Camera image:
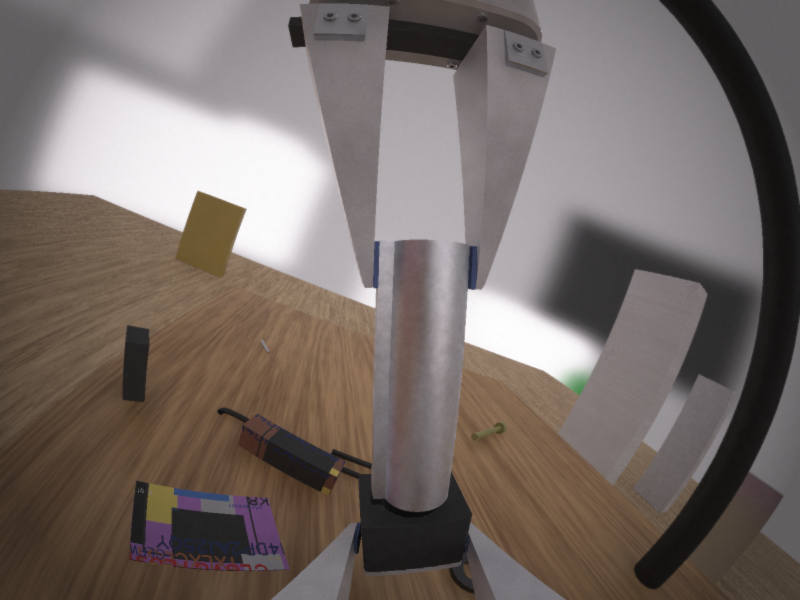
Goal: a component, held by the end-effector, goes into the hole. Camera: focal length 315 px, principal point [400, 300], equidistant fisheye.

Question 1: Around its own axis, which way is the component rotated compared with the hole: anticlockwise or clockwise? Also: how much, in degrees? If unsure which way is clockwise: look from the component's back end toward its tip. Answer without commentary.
Anticlockwise, 2 degrees

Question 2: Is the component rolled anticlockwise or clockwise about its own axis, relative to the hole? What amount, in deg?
Anticlockwise, 2 degrees

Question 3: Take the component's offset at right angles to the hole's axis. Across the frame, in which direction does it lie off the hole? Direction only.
right

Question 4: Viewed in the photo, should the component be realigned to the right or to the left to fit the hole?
Left

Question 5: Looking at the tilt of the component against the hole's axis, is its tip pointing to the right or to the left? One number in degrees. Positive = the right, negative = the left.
-1

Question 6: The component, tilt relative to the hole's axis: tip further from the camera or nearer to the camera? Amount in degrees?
Nearer, 2 degrees

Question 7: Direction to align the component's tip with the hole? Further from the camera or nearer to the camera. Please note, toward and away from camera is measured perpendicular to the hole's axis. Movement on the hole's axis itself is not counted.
Further

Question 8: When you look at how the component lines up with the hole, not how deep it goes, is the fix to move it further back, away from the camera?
Yes

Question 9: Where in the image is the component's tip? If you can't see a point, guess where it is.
[415, 491]

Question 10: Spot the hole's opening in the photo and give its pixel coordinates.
[411, 495]

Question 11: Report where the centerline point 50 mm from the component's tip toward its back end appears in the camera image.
[423, 383]

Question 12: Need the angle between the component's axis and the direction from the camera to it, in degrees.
52 degrees

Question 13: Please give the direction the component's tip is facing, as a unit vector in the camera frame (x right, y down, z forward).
[-0.04, 1.00, 0.07]

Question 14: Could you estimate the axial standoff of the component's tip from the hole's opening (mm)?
9 mm

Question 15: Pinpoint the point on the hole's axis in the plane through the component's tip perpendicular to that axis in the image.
[412, 481]

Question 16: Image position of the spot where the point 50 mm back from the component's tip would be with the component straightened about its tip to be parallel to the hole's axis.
[421, 385]

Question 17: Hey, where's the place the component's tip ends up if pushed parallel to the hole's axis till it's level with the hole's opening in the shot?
[414, 505]
